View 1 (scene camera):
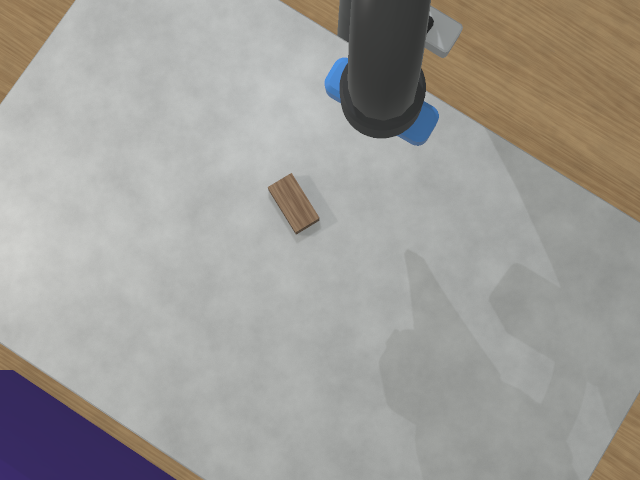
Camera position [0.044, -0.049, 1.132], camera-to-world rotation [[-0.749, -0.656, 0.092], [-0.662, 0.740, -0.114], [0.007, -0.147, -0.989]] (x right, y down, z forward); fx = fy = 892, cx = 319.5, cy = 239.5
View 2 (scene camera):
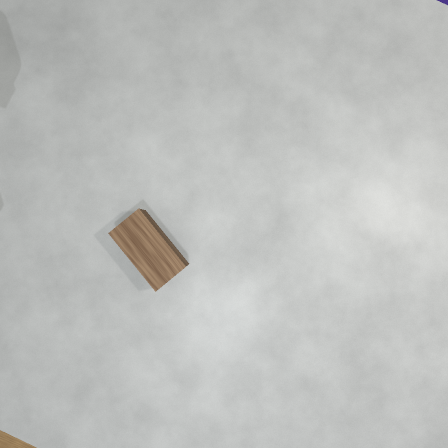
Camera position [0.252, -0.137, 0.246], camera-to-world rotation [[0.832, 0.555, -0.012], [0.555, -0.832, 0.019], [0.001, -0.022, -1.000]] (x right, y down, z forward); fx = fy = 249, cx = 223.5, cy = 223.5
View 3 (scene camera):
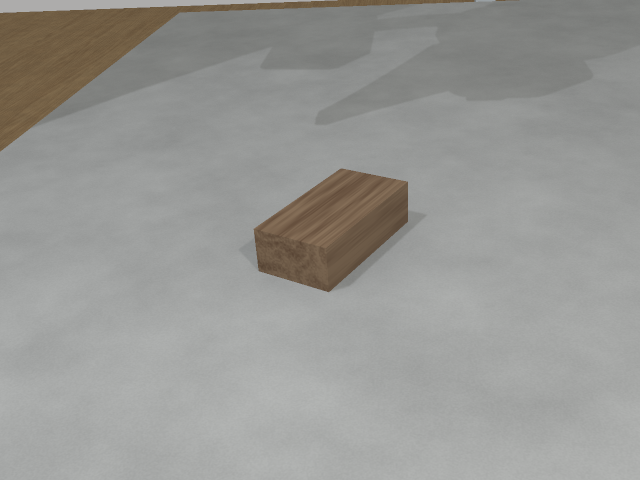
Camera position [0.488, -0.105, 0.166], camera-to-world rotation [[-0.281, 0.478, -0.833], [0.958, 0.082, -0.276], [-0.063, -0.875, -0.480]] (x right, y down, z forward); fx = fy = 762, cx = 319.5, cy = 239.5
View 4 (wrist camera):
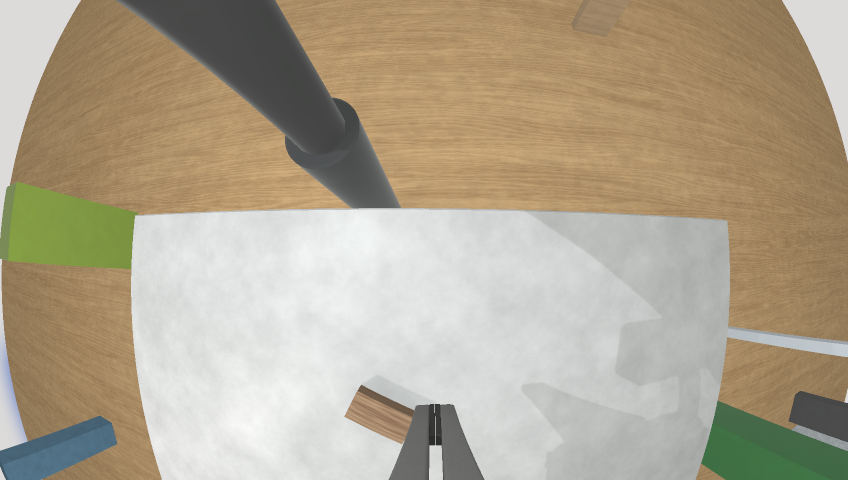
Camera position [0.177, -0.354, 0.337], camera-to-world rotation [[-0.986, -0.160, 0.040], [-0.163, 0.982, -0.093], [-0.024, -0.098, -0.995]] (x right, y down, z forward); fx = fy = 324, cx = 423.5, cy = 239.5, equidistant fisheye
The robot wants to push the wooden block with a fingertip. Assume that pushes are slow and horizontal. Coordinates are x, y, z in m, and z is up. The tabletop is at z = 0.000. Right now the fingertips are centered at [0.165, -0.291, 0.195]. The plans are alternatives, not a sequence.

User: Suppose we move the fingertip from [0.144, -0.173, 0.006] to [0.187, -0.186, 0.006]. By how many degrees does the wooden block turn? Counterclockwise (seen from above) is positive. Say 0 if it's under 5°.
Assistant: 0

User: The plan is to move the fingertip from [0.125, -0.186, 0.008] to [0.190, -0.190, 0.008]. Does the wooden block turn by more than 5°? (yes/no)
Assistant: no

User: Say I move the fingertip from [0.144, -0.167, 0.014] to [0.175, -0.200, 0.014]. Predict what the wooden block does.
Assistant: It slides, and turns counterclockwise by about 20° (seen from above).

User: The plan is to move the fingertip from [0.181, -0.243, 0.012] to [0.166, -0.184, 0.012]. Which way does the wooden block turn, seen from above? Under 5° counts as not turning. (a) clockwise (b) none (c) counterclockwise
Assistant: a

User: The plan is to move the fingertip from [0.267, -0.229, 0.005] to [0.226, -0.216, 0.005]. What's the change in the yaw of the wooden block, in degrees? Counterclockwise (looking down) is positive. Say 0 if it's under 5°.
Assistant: -12

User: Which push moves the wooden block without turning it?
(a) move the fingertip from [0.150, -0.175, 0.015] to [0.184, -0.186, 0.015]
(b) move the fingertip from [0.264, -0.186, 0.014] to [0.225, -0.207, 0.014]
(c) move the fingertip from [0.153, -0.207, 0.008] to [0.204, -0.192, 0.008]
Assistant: (a)

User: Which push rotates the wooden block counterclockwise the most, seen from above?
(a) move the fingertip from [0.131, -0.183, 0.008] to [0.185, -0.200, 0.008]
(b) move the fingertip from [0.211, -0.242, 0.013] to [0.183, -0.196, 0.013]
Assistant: (a)

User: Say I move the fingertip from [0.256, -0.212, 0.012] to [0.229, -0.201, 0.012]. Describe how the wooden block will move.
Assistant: It slides along with almost no turn.

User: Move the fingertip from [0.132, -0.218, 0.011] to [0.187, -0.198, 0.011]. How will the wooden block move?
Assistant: It slides, and turns clockwise by about 20° (seen from above).

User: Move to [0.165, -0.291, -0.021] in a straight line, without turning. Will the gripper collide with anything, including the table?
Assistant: Yes.

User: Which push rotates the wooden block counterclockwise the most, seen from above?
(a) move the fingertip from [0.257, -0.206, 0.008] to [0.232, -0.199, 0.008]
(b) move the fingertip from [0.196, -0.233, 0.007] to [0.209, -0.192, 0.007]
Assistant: (b)
